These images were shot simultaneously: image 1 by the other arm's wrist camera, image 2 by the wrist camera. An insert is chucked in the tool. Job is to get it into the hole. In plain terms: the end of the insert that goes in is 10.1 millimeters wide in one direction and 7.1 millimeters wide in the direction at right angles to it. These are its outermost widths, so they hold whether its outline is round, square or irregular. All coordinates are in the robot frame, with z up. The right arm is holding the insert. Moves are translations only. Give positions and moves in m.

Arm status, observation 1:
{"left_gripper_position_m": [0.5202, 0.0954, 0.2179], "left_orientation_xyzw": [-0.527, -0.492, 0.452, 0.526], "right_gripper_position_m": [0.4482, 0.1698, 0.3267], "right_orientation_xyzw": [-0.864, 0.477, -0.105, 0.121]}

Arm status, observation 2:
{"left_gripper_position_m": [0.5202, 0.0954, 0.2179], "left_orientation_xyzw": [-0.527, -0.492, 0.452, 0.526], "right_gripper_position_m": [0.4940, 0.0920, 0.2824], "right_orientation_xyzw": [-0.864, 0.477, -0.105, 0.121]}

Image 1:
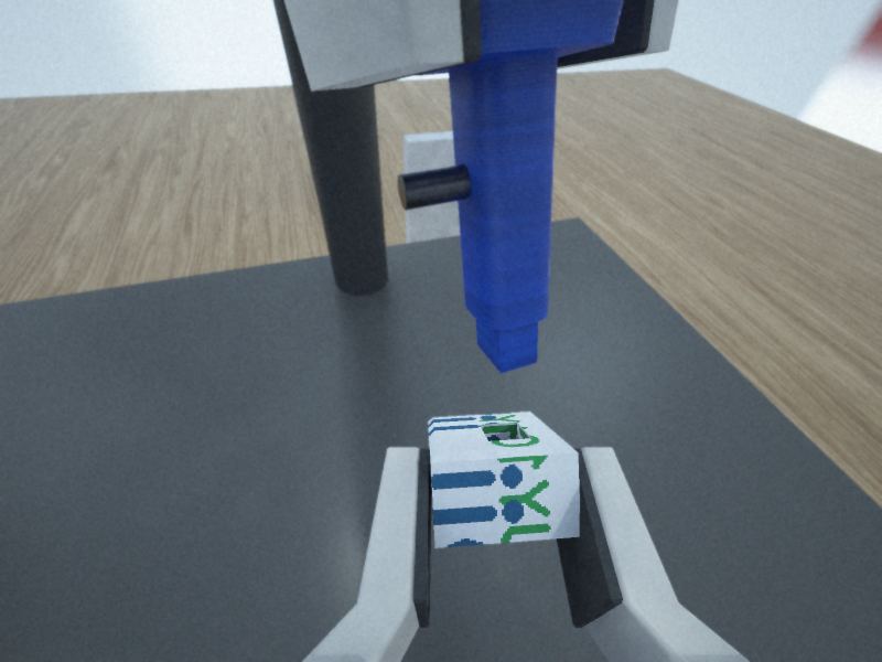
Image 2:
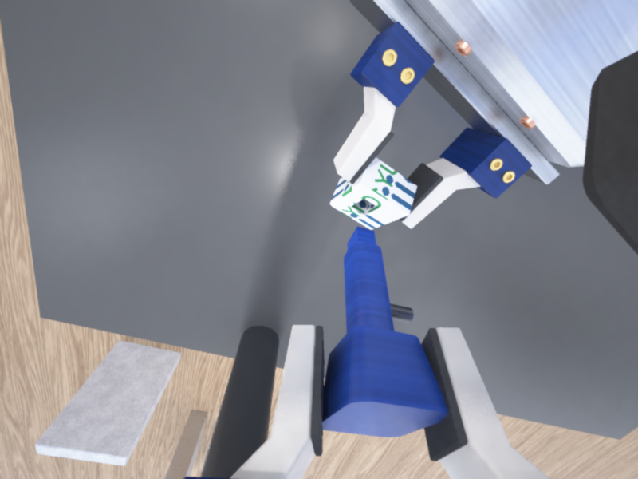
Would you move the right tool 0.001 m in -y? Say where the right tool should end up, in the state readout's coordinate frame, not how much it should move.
[0.4940, 0.0910, 0.2824]
